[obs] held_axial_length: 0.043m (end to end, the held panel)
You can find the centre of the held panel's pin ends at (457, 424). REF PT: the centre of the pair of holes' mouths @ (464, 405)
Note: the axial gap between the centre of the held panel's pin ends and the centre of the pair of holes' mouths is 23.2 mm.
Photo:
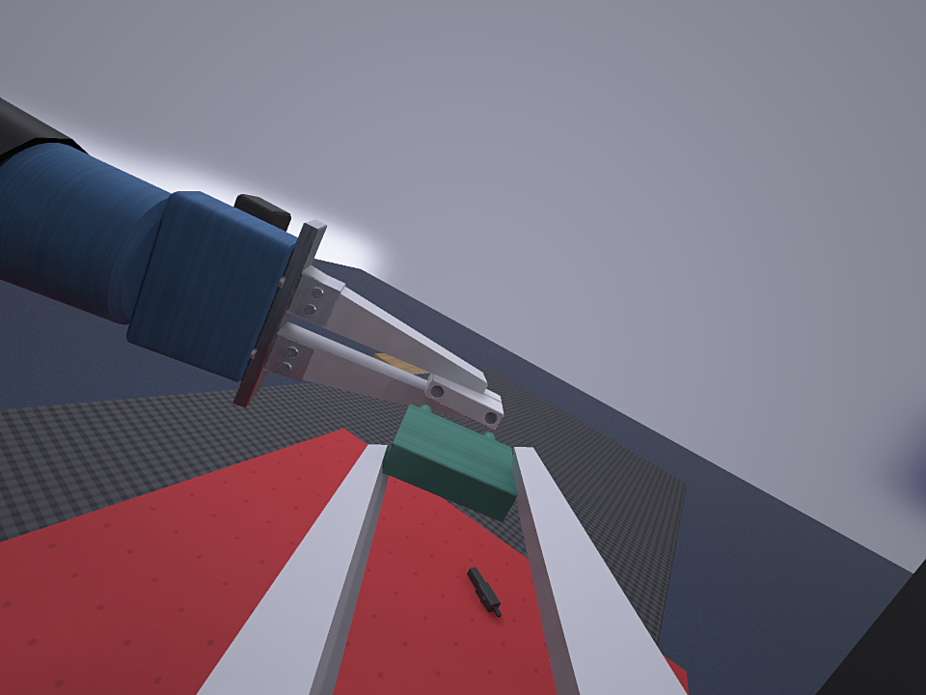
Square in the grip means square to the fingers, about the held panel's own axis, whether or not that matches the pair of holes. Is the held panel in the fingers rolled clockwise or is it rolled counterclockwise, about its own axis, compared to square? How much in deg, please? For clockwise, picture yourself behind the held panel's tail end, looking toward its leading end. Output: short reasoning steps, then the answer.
Across its leading end, its midline runs from (419, 407) to (494, 440)
Square in the fingers, that would run from (416, 422) to (498, 425)
So it's rolled about 22° clockwise
=> 22° clockwise

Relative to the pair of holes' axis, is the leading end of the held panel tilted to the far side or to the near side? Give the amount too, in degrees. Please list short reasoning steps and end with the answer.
If it were straight, the held panel would be seen about 26° from end-on
It's seen about 25° from end-on
Its tail end leans 26 - 25 = 1° to the near side, so its leading end points to the far side
=> 1° to the far side

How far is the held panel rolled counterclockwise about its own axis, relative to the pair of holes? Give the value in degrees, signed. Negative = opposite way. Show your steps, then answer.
Across its leading end, its midline runs from (419, 407) to (494, 440)
Matched to the pair of holes, that would run from (420, 405) to (493, 442)
So it's rolled about 4° counterclockwise
=> 4

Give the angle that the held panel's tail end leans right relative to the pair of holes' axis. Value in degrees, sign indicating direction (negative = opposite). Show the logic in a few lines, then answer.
Leading end at (457, 424)
30 mm back along its center line: (451, 462)
If it were straight, that would be at (455, 464)
The difference has a component of 3.3 px left
At about 2.96 px/mm, that's 3.3 / 2.96 = 1.1 mm
Its tail end leans asin(1.1 / 30) = 2° that way, so its leading end points right
=> -2

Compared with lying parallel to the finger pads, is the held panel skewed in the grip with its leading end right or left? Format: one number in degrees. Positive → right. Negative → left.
4

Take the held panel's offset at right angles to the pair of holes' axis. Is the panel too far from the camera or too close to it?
Too close to the camera, by 1.9 mm.
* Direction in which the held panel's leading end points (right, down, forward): [0.05, -0.26, 0.97]
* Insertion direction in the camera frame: [0.01, -0.27, 0.96]
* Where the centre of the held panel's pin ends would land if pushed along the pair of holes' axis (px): (458, 401)
